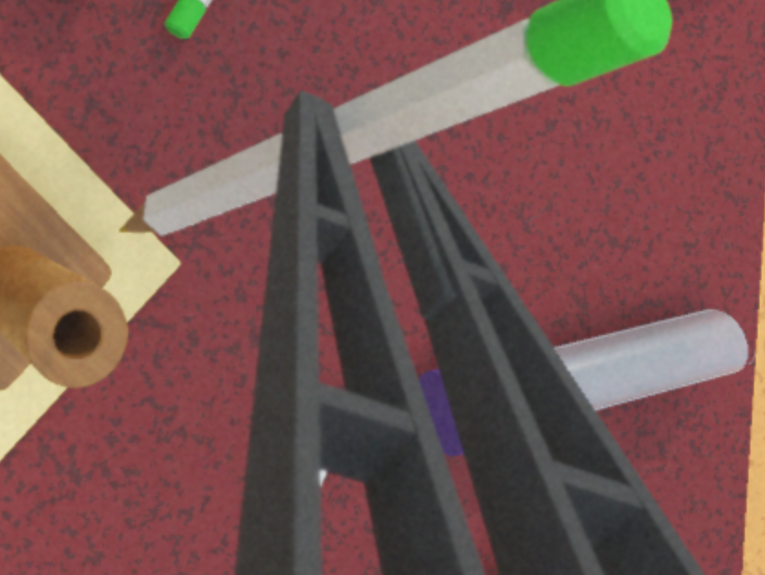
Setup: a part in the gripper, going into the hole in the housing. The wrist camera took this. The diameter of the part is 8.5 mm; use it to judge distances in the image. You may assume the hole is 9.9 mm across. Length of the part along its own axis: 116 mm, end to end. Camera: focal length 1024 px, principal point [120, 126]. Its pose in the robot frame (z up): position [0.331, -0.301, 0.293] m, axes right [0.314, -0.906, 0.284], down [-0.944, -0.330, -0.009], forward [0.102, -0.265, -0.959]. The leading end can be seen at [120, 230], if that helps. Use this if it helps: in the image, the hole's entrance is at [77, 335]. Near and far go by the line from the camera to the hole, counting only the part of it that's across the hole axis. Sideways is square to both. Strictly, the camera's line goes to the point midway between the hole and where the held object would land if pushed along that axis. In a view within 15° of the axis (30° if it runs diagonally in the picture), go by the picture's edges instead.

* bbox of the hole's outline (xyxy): [54, 310, 101, 359]
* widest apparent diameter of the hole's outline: 50 px
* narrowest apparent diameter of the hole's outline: 47 px
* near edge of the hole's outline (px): [56, 324]
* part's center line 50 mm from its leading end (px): [263, 170]
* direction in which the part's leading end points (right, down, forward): [-0.43, 0.27, 0.86]
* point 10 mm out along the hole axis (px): [90, 345]
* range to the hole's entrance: 21.0 cm
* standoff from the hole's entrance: 11.5 mm
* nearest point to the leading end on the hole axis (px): [92, 346]
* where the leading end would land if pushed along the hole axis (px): [104, 225]

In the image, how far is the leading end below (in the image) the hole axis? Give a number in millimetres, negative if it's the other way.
-21.8

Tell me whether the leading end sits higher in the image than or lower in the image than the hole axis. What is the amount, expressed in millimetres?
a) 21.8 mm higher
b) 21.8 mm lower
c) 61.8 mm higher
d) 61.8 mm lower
a

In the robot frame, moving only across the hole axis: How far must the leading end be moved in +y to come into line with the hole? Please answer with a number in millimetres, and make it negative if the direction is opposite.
-1.9

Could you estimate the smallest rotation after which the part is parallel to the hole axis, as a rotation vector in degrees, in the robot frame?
[-4, -17, 0]

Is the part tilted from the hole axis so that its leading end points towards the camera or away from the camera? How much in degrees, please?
towards, 1 degree

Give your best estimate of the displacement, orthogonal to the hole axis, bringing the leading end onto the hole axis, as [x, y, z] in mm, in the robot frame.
[-22.5, -1.9, 0.0]
